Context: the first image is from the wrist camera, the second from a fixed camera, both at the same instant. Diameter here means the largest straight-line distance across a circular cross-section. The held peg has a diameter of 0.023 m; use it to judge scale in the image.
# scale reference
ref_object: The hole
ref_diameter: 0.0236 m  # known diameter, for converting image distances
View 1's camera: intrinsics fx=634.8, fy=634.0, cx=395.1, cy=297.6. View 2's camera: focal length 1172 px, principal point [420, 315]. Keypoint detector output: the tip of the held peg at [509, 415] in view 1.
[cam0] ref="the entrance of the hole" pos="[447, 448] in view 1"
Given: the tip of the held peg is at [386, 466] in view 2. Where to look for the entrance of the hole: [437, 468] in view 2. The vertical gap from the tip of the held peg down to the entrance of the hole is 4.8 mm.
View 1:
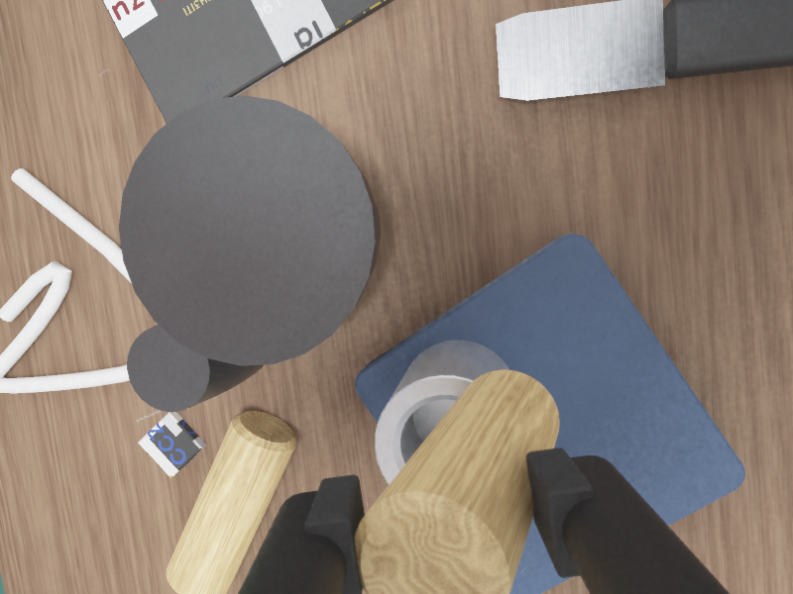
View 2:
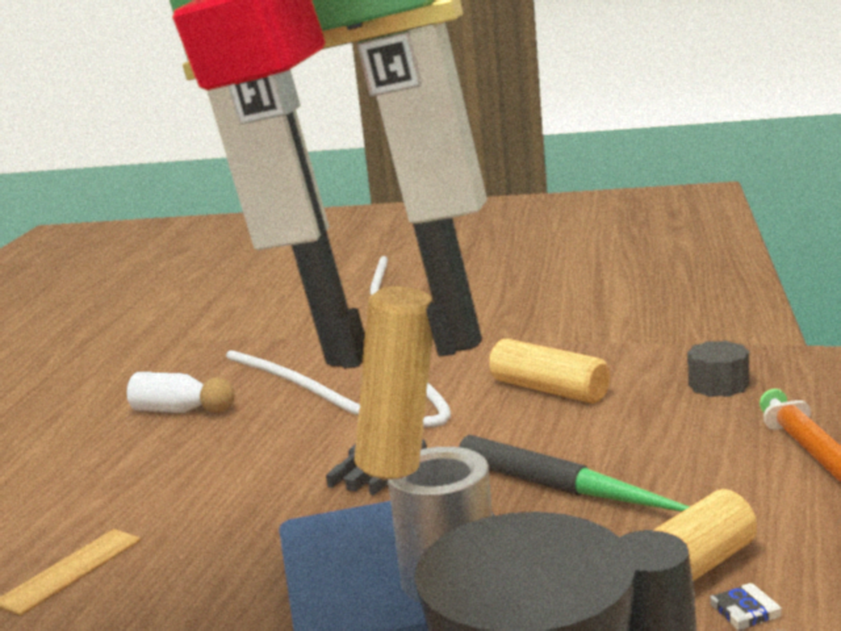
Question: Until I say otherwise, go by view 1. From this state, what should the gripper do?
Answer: Tilt the held peg's back end 11° to the right and 4° toward the viewer, pivoting on its tip. Shift the held peg 13.8 mm to the left and 11.7 mm away from the viewer. Then guide it straight in.
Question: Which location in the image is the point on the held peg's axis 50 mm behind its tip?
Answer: [452, 523]
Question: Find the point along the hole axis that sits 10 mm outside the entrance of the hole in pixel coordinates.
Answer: [443, 463]
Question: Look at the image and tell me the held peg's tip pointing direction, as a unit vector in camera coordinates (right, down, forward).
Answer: [0.35, -0.17, 0.92]
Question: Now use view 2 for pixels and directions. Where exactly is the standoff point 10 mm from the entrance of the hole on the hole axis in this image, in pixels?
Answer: [434, 443]
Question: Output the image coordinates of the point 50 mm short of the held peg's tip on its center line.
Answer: [399, 336]
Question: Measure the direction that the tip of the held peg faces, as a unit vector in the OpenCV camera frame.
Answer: [-0.10, 0.93, 0.36]
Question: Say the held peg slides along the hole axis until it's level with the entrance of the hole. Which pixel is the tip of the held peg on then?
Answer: [388, 478]
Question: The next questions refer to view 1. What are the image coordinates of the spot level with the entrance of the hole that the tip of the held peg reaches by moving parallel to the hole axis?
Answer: [509, 409]
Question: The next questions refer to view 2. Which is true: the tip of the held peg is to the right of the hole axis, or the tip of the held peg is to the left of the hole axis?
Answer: Left
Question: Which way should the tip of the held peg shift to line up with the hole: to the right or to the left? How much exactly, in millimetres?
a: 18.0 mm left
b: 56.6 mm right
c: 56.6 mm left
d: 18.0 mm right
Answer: d
